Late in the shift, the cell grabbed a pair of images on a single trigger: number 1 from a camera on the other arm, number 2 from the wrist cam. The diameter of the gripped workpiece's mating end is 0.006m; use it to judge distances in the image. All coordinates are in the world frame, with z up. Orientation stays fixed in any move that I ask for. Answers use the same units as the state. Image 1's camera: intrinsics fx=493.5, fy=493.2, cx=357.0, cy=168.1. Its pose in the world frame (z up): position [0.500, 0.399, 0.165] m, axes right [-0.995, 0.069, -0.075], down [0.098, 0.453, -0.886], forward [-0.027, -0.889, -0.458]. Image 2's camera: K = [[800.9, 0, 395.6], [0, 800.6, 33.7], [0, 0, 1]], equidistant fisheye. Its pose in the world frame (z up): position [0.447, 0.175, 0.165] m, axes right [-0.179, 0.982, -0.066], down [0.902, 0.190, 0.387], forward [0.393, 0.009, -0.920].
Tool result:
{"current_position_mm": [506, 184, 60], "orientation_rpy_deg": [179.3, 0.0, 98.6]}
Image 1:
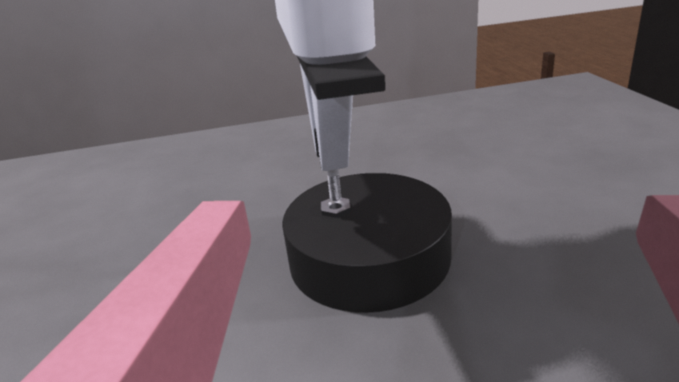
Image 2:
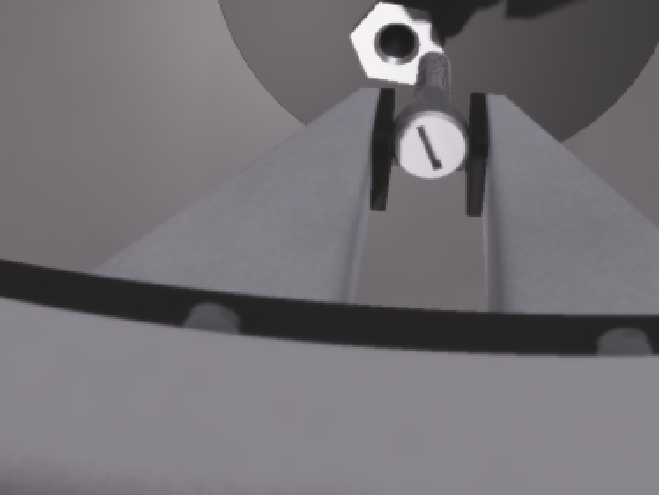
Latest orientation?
[179.3, 0.0, 98.6]
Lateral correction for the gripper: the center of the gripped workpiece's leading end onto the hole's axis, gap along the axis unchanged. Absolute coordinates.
[507, 177, 60]
